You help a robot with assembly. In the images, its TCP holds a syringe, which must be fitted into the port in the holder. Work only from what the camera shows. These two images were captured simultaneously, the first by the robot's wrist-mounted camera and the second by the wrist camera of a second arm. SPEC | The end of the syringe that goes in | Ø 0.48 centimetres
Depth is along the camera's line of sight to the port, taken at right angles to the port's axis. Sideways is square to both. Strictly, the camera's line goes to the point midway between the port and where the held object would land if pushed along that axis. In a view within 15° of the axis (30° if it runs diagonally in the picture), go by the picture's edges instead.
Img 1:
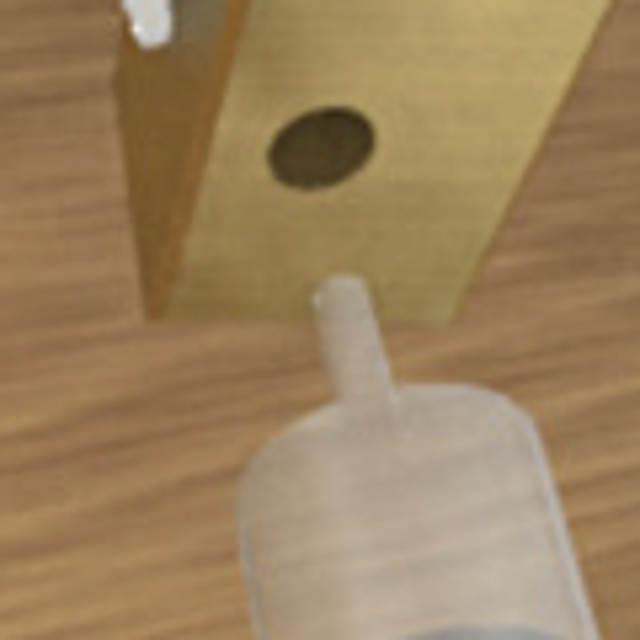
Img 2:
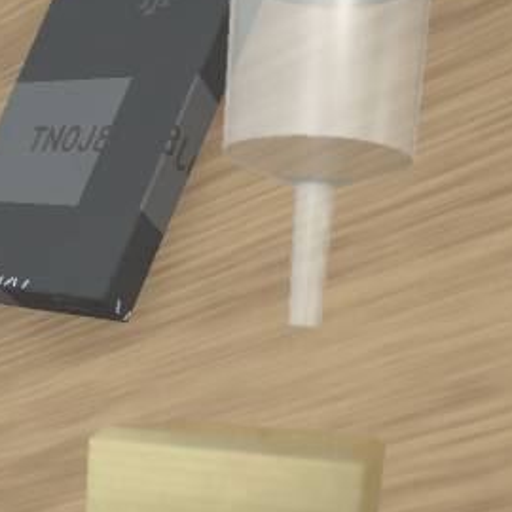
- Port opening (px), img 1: [321, 150]
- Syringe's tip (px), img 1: [339, 293]
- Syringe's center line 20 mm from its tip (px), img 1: [387, 500]
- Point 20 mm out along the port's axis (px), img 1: [361, 345]
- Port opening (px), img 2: [291, 435]
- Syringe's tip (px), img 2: [304, 326]
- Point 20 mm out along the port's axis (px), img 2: [307, 261]
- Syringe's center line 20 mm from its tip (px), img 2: [318, 143]
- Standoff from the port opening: 12.9 mm
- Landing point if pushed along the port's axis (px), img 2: [294, 435]
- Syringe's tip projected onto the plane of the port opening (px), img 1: [314, 170]
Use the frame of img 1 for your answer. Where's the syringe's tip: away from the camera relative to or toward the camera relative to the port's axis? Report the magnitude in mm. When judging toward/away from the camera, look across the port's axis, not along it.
2.0 mm away
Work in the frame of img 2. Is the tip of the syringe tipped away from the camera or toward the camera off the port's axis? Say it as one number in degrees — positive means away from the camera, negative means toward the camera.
1
